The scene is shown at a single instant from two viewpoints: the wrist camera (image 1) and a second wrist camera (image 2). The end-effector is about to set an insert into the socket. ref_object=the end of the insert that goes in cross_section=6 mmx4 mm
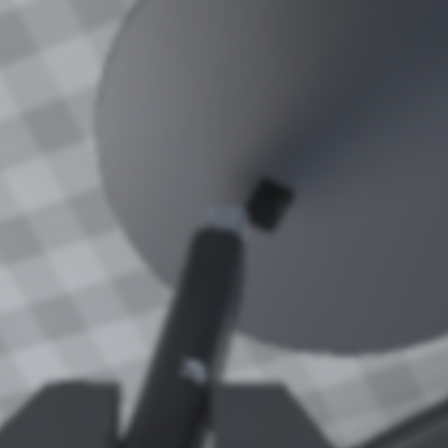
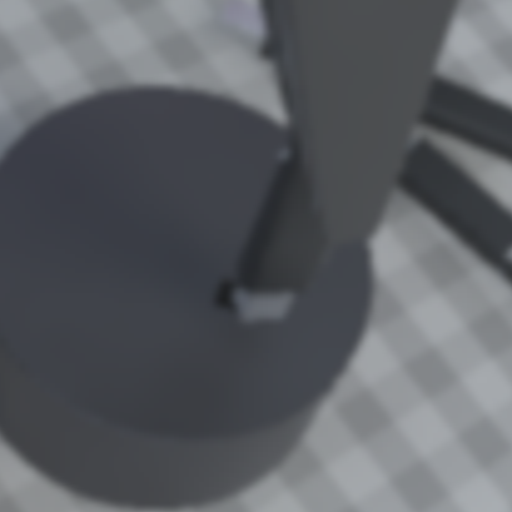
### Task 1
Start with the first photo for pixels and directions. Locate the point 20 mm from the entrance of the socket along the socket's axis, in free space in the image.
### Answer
(246, 295)
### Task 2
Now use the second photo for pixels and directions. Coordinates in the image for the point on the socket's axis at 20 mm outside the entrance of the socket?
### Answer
(274, 222)
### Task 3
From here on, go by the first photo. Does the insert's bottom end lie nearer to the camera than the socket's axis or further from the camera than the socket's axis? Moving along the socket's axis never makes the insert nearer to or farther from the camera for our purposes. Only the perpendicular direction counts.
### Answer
Further
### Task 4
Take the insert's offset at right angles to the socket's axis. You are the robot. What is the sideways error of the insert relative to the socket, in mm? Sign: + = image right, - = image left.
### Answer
-3.6 mm
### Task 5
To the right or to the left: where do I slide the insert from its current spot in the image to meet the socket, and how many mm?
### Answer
To the right, 3.6 mm
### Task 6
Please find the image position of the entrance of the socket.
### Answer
(267, 205)
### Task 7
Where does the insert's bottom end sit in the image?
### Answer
(228, 229)
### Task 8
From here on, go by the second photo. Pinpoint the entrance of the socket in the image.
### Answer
(240, 297)
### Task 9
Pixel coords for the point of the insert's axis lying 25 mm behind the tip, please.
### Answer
(305, 207)
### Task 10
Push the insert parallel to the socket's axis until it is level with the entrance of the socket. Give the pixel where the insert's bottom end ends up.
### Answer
(251, 322)
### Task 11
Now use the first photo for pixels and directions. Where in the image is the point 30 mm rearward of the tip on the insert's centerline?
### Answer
(184, 382)
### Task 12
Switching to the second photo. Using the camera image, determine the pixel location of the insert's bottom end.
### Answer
(259, 306)
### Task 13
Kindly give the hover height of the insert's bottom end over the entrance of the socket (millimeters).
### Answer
4.9 mm
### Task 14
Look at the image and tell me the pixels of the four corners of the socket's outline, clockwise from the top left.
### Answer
(222, 277), (267, 291), (259, 318), (214, 304)
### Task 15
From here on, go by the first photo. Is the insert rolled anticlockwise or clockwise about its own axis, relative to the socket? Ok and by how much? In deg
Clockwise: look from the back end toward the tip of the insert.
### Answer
Anticlockwise, 24°
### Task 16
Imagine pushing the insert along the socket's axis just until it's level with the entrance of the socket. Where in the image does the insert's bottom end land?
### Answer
(234, 209)
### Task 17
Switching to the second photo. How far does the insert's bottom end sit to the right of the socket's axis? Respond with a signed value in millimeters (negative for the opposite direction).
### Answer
2.7
